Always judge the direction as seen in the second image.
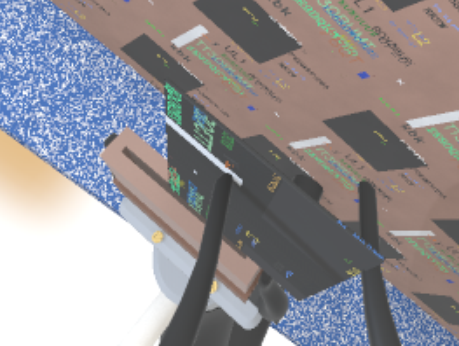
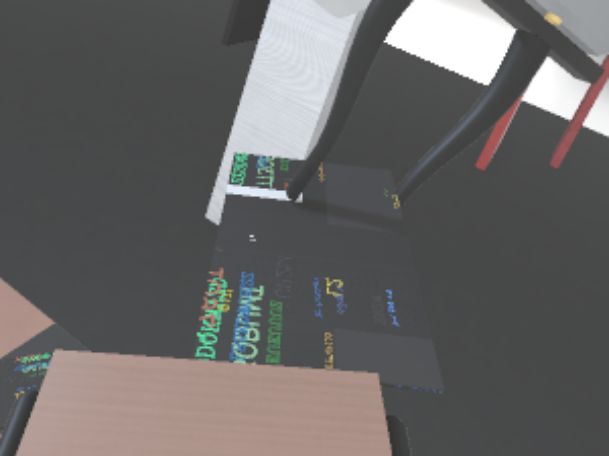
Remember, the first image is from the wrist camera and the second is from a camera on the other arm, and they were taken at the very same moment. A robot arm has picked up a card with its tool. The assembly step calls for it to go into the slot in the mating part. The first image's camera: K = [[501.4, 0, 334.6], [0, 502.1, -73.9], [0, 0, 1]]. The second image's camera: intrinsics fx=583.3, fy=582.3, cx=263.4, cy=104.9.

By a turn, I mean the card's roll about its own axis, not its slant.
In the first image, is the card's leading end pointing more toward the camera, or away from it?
Away
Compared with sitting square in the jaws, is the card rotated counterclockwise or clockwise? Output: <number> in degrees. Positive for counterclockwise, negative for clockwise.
32
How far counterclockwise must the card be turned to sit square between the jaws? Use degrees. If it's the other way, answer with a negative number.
-32
